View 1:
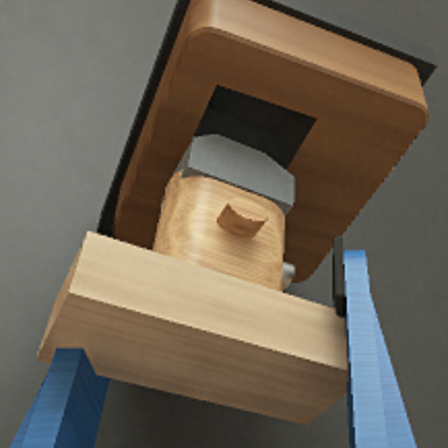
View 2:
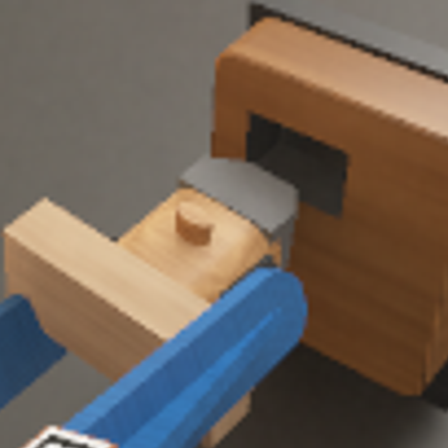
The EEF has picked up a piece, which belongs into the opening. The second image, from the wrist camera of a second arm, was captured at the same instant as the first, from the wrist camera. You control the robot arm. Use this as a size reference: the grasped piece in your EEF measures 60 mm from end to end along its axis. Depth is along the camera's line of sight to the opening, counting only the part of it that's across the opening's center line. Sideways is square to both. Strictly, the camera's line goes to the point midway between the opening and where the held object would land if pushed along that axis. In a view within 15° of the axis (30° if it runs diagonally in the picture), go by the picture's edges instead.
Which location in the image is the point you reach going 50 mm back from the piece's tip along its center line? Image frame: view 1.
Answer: (210, 325)
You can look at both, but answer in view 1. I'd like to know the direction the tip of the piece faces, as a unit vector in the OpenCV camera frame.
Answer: [0.00, -0.73, 0.69]
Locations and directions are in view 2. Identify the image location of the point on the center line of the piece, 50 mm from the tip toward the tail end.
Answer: (133, 311)
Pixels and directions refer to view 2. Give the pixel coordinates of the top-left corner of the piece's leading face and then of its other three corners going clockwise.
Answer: (249, 162), (295, 188), (290, 217), (245, 191)
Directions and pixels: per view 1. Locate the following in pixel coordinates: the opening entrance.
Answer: (253, 130)
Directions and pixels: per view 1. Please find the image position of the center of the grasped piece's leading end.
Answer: (232, 156)
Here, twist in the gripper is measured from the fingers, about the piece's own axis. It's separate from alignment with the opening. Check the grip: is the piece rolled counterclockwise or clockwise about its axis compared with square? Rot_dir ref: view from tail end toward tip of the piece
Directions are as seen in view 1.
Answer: Clockwise
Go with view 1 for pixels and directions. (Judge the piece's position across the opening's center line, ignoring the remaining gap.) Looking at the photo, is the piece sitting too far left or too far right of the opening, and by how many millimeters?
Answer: Too far left, 5.1 mm
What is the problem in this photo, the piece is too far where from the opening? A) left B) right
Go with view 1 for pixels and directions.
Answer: A
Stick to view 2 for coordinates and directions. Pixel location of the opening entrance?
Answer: (294, 164)
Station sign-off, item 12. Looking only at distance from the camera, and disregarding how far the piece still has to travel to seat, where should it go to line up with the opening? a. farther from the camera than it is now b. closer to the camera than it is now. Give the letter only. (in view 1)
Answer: b
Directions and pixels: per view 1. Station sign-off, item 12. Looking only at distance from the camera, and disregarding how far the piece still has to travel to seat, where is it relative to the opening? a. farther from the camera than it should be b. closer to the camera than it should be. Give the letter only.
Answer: a
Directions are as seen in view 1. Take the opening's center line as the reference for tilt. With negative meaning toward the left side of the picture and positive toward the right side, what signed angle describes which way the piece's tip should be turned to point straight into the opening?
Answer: -3°
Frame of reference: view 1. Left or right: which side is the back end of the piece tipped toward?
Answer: Left
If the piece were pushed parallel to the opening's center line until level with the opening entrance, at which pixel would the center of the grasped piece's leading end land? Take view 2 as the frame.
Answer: (280, 179)
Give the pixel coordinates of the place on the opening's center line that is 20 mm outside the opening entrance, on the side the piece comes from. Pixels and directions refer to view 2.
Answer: (247, 210)
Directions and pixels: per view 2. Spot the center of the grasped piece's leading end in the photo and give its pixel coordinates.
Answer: (270, 190)
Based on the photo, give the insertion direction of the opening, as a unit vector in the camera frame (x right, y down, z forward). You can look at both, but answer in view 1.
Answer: [-0.06, -0.73, 0.68]
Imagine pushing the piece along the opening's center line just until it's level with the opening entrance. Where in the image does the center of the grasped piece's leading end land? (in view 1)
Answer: (232, 143)
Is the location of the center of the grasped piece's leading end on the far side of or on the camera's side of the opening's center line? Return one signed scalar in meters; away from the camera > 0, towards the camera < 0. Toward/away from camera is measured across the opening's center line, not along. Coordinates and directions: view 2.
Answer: 0.0070
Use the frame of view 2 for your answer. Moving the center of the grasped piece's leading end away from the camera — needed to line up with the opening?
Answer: No
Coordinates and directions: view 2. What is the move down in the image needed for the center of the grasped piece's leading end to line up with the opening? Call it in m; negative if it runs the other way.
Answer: -0.0002
